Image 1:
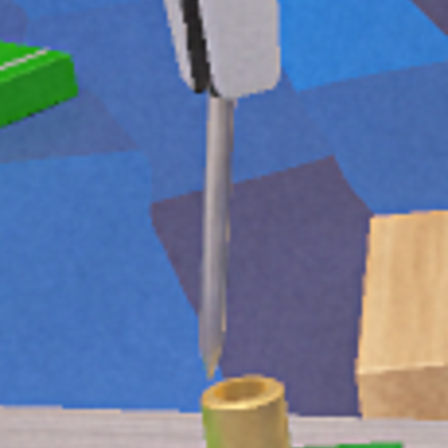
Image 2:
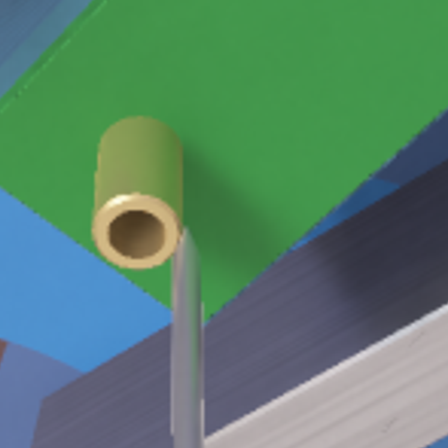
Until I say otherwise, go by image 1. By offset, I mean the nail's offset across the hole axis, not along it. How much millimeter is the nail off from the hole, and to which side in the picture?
3 mm to the left
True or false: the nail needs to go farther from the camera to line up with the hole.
False
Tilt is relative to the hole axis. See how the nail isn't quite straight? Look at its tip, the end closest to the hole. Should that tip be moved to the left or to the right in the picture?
Right
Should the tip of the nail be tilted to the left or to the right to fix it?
The tip should be tilted to the right.
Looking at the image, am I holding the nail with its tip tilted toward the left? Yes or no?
Yes
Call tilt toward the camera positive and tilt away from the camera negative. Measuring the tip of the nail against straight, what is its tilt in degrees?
+6.1°
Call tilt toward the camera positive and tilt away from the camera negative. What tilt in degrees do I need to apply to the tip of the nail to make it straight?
-6.1°
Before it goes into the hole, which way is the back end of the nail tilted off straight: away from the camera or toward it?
The back end is tilted 6.1° away from the camera.
